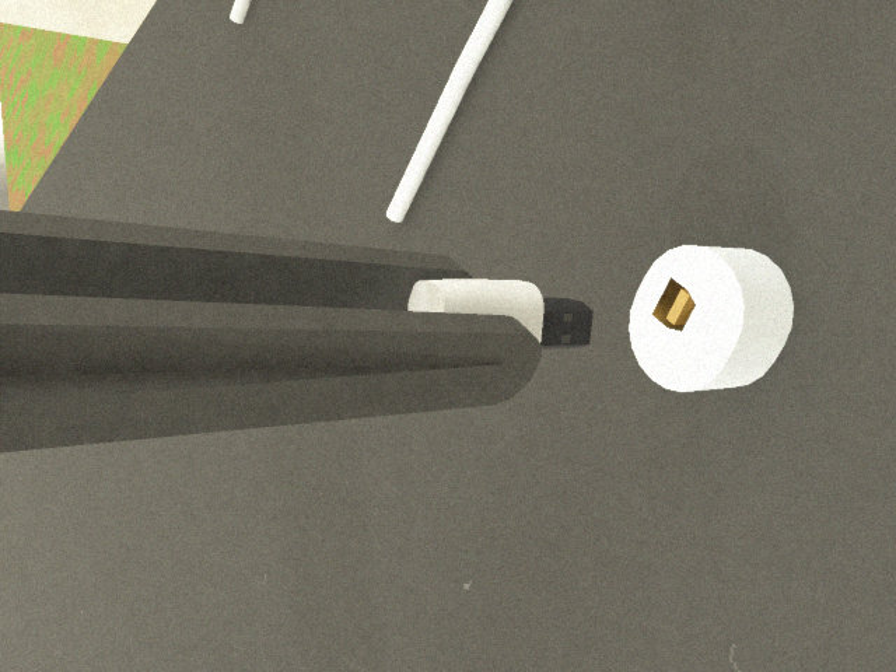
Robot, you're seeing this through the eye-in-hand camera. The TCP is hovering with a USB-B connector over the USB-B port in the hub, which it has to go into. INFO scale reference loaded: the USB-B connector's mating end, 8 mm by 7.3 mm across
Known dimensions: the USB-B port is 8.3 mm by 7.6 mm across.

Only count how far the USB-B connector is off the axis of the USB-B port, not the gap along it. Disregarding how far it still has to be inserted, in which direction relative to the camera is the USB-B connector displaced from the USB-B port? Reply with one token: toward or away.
away

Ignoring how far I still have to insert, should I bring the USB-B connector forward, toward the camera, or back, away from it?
I should bring it forward.

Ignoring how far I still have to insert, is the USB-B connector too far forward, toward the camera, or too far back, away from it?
It's too far back.

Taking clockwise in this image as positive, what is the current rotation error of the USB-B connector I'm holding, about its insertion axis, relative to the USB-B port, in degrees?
-24°

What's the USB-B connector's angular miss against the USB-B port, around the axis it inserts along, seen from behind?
24 degrees counterclockwise

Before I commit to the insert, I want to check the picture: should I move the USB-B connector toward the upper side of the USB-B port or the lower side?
Move it toward the upper side in the picture.

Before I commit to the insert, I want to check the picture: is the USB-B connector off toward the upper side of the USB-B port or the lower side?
It's off toward the lower side in the picture.

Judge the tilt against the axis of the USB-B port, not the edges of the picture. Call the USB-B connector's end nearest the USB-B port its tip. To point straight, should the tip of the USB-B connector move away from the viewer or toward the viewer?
away

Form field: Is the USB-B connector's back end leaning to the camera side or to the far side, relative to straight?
The back end leans 3° to the far side.
